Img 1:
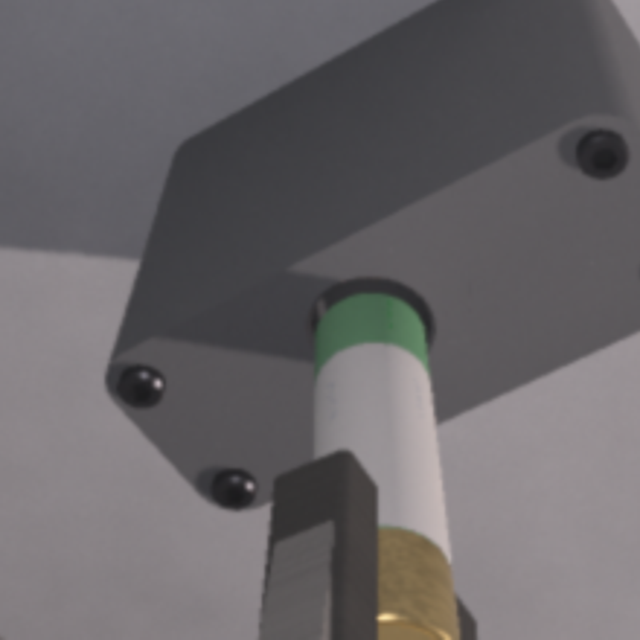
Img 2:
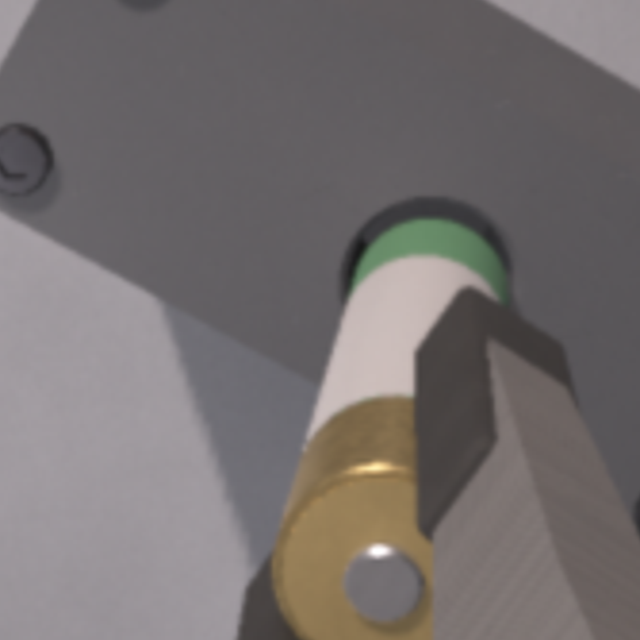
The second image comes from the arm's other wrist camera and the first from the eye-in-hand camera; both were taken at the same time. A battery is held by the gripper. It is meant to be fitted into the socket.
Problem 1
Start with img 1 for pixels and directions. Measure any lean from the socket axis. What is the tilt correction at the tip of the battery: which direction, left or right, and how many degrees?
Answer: Right, 3°
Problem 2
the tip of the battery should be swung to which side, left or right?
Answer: right
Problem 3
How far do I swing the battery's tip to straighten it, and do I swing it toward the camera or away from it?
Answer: 5°, toward the camera
